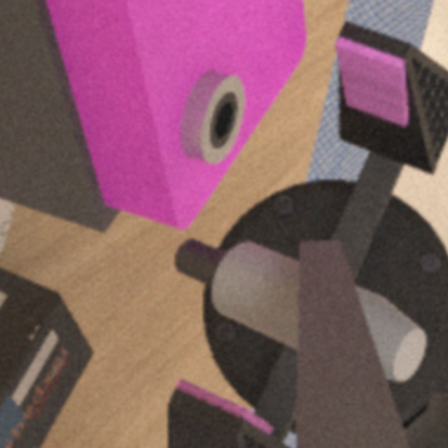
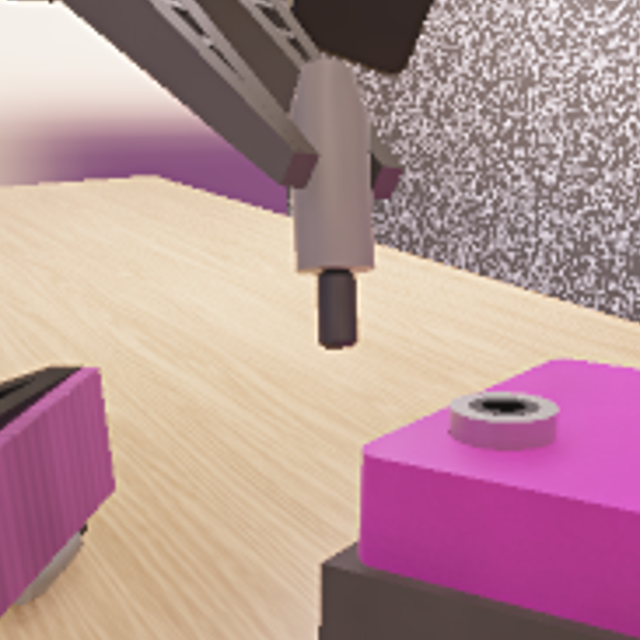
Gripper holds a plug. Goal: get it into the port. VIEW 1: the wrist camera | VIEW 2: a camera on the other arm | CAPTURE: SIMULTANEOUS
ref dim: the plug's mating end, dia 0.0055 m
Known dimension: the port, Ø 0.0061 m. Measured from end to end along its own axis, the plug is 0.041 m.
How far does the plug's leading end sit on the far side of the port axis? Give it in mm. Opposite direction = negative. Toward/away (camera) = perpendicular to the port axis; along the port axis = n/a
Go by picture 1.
-12
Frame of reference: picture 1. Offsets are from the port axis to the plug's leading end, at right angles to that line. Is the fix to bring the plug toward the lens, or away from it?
Away from the lens, 12 mm.
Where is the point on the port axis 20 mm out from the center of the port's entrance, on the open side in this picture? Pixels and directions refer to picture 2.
(511, 258)
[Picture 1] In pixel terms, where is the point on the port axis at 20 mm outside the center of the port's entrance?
(338, 152)
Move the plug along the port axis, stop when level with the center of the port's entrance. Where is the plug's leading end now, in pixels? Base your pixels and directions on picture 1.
(152, 243)
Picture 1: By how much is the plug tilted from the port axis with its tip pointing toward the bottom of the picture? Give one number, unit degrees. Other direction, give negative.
-3
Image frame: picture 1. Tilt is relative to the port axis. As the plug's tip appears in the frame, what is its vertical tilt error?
Tip tilted up
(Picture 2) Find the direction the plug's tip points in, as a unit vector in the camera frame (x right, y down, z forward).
[0.07, 0.99, -0.11]
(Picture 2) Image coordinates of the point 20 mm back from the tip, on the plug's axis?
(333, 208)
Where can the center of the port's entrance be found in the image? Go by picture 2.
(504, 406)
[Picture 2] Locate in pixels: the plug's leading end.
(339, 348)
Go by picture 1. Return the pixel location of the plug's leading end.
(183, 254)
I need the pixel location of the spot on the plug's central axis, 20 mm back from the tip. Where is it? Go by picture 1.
(286, 300)
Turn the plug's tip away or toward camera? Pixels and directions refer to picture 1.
toward
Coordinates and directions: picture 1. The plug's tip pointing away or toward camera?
away
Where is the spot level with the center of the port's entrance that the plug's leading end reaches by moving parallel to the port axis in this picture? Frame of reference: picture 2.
(338, 385)
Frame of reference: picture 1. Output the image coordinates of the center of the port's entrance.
(223, 120)
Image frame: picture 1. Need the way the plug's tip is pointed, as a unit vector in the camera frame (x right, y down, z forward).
[-0.75, -0.27, 0.60]
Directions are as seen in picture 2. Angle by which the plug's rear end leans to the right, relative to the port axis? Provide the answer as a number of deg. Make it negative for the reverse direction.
-5
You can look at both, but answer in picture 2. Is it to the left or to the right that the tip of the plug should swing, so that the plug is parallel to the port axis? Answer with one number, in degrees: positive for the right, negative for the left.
-5
